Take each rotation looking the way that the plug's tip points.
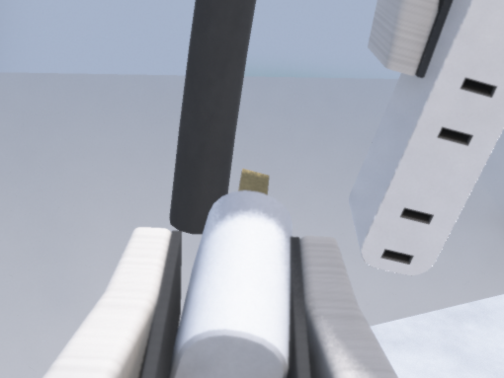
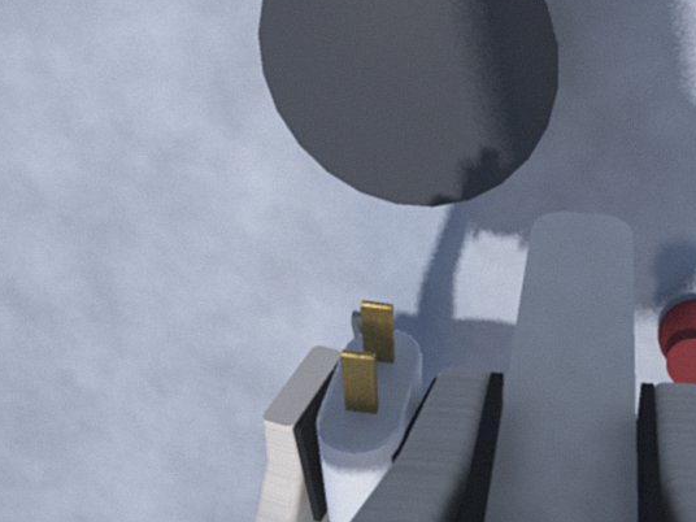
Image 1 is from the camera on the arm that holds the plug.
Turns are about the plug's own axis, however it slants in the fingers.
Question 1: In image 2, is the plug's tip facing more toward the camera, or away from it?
toward
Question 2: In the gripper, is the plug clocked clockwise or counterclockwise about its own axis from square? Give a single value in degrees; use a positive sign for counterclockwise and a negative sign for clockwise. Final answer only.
-12
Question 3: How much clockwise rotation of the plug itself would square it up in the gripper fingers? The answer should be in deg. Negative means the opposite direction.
-12
